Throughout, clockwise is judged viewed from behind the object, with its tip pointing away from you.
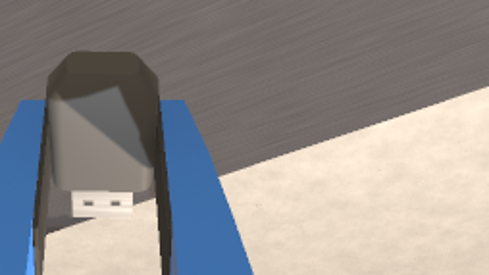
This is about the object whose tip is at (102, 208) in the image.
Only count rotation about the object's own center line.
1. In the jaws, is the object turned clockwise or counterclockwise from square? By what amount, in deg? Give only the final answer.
clockwise, 1 degree
